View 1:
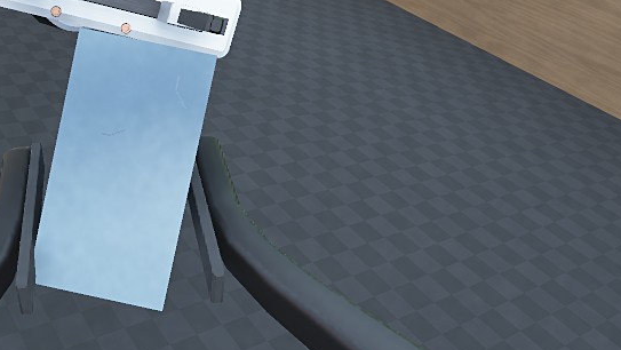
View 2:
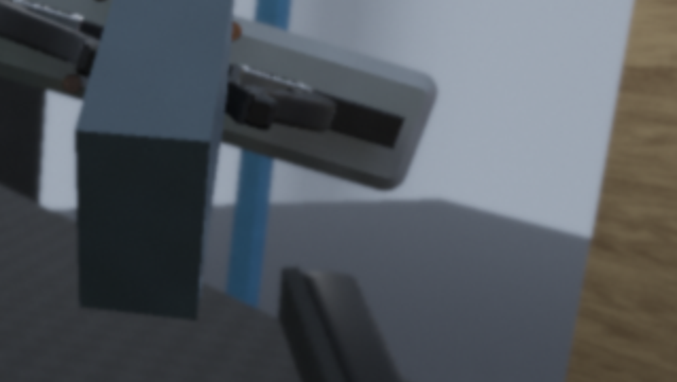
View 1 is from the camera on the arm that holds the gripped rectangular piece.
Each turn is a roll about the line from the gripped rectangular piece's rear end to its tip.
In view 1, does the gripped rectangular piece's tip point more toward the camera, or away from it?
away
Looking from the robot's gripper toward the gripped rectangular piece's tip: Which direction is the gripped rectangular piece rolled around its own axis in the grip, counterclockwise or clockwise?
clockwise
